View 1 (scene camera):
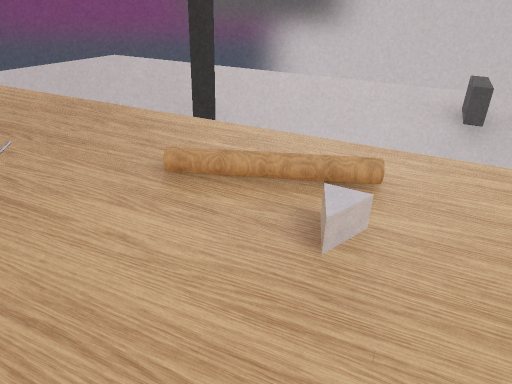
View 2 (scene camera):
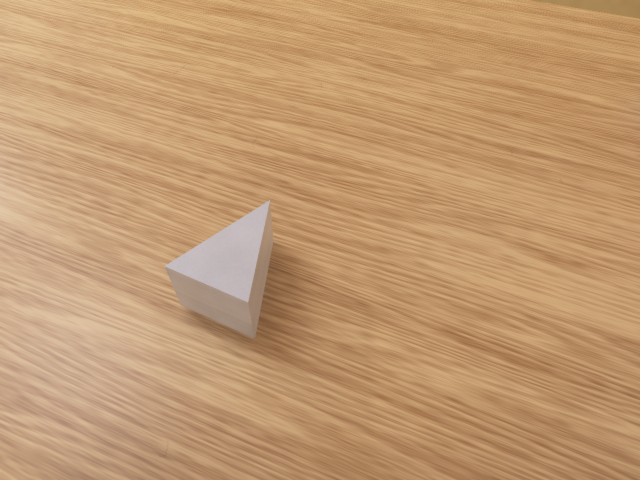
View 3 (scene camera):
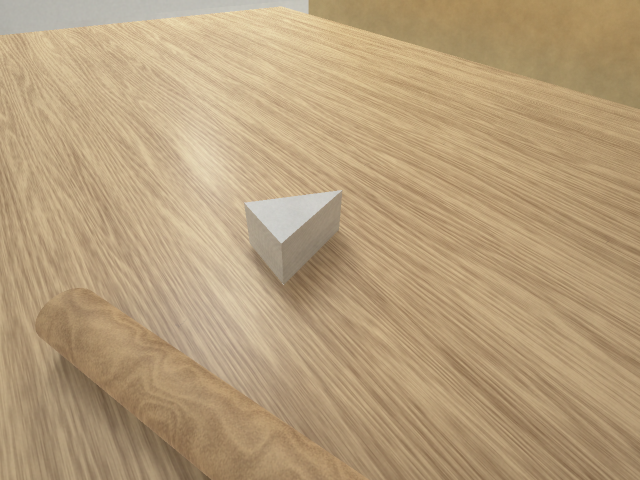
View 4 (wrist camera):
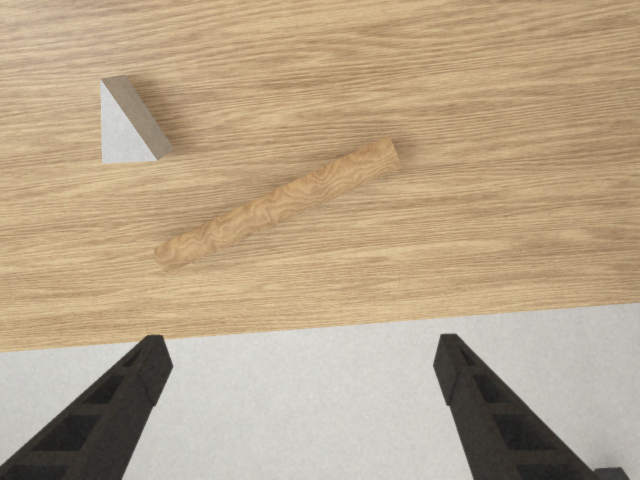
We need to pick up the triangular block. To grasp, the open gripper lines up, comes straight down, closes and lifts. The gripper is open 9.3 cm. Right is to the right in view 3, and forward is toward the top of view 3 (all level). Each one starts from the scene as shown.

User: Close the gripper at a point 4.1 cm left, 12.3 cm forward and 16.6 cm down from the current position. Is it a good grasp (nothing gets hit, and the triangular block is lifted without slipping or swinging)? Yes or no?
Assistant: Yes

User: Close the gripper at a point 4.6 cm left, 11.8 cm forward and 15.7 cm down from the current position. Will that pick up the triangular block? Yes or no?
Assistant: Yes

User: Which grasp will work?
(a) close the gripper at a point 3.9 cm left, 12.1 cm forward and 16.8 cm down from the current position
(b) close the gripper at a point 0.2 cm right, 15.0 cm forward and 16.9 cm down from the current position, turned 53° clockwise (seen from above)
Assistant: (a)
